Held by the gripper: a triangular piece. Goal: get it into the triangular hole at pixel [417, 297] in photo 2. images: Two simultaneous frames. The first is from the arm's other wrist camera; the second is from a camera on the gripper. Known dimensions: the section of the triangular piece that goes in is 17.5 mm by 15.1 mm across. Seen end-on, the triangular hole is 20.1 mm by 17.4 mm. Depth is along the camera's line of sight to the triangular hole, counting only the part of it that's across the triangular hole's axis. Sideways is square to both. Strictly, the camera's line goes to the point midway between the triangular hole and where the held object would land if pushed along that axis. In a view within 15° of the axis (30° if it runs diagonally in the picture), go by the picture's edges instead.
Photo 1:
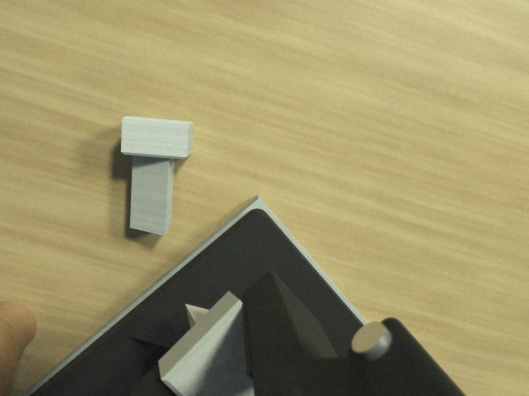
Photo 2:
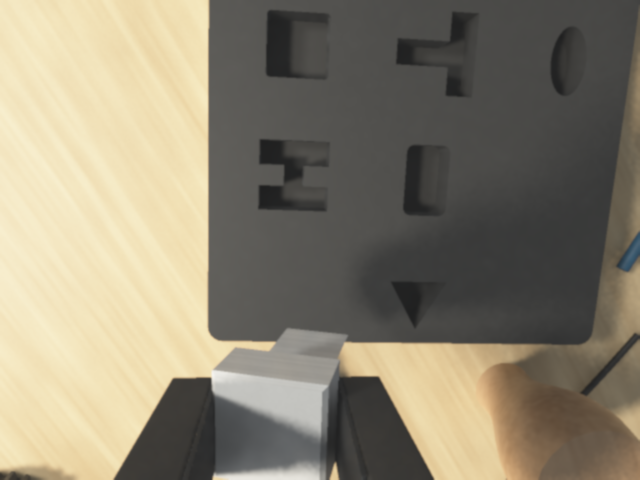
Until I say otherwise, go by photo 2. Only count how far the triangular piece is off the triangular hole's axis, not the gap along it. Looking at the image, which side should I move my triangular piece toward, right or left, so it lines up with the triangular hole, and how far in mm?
Right, 35.2 mm

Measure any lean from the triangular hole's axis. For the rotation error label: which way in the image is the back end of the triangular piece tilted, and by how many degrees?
Left, 15°
